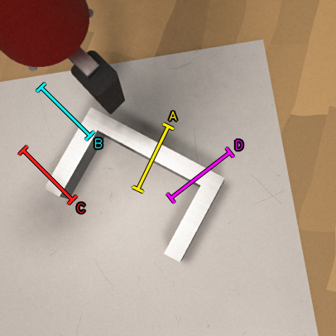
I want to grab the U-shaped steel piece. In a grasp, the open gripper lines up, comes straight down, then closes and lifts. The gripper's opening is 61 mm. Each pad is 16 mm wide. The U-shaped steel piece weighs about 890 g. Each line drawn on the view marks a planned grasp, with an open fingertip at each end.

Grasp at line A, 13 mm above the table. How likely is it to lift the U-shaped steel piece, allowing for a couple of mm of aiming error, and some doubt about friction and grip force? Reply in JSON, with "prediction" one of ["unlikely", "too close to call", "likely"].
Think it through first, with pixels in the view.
Open fingertips: (137, 189) and (168, 126)
Way in: clear.
The fingers overlap it by 18 mm from their tips.
Width at the pads: 14 mm
Once gripped, the pads press on it head-on.
Weight: about 890 g
Center of mass: (144, 172), 19 mm horizontally from the middle of where it's gripped
The pads can hold that.
Answer: {"prediction": "likely"}
